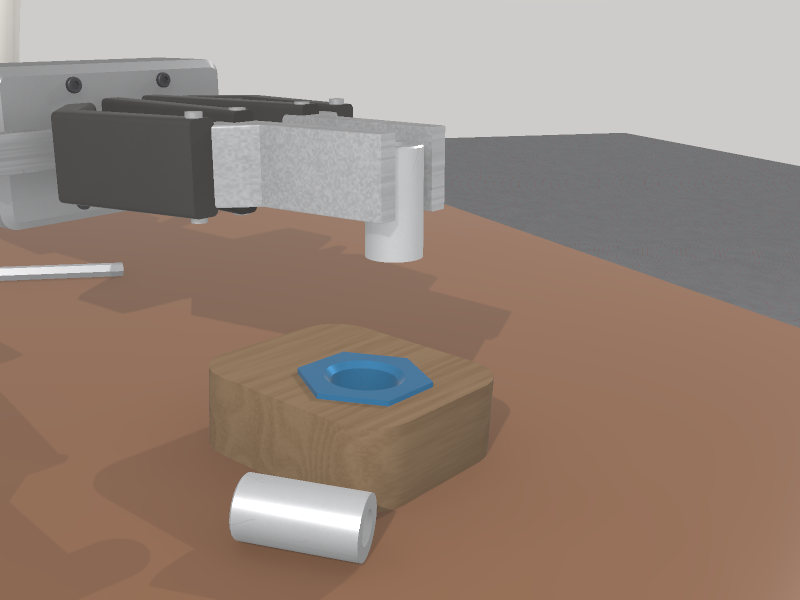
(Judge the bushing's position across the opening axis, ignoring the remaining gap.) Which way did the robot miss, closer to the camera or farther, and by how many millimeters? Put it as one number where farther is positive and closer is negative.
+9.1 mm
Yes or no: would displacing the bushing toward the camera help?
Yes
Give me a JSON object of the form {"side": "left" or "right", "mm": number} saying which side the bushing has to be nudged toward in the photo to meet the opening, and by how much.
{"side": "left", "mm": 6.2}
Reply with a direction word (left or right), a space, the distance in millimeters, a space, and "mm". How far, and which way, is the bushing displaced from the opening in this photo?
right 6.2 mm
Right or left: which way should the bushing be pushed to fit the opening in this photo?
It should be pushed to the left.
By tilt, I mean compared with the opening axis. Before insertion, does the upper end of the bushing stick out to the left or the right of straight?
left
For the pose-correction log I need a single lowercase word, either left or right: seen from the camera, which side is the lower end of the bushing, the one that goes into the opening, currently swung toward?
right
